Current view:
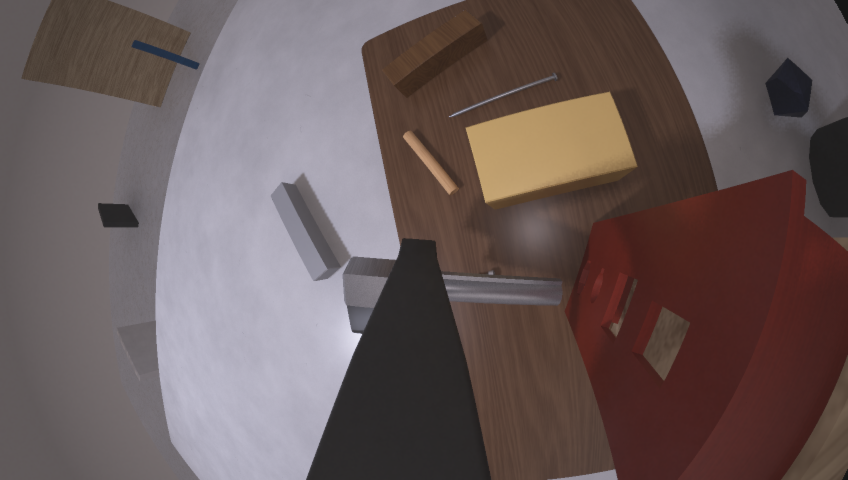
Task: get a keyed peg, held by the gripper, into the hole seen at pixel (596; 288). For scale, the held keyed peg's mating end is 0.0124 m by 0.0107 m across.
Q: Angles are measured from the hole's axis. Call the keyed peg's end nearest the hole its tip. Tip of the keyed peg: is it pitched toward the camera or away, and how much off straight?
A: Away, 20.4°

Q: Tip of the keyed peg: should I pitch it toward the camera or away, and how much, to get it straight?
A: Toward, 20.4°

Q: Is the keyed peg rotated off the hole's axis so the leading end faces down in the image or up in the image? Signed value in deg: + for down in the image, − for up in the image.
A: -13.8

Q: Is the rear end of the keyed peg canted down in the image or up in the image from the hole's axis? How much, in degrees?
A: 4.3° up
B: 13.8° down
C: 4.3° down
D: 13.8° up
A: B

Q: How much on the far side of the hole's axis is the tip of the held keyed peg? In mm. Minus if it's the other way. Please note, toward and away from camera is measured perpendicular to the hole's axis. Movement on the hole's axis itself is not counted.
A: 19.5

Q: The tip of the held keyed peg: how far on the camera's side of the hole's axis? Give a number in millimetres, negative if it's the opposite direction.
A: -19.5

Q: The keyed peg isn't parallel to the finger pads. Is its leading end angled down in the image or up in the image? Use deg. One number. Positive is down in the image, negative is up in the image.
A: 0.0

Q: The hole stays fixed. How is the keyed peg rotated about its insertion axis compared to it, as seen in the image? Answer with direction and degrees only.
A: clockwise 19.0 degrees
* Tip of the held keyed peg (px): [556, 293]
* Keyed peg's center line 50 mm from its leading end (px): [446, 288]
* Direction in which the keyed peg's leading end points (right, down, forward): [1.00, 0.07, -0.01]
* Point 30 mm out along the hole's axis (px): [525, 264]

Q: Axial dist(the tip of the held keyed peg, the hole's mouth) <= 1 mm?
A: No
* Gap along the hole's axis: 12.0 mm
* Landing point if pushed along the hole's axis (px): [581, 301]
